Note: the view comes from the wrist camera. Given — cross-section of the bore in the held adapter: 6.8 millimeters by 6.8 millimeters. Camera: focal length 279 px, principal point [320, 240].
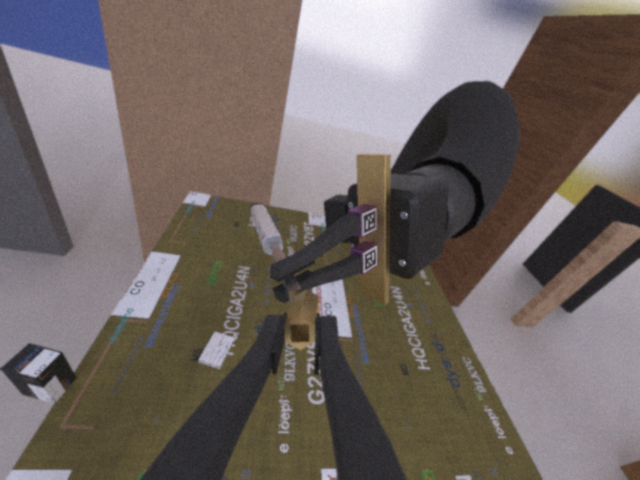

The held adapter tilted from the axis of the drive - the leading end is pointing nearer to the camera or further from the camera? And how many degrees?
20.9° further
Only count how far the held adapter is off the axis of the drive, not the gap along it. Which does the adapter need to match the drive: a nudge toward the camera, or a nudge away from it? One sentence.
It needs a nudge toward the camera.
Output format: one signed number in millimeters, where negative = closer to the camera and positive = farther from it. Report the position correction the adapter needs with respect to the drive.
-2.4
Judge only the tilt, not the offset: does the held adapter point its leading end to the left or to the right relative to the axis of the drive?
Right
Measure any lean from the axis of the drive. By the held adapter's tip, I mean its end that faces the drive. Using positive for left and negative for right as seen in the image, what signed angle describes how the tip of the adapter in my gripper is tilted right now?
-13.4°
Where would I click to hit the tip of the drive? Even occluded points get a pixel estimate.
[295, 295]
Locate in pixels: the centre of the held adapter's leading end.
[306, 302]
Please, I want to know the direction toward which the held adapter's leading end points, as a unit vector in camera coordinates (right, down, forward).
[0.03, -0.13, 0.99]
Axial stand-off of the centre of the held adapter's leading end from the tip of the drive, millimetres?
5.5 mm
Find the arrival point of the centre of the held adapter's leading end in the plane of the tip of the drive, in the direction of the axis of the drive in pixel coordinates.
[303, 296]
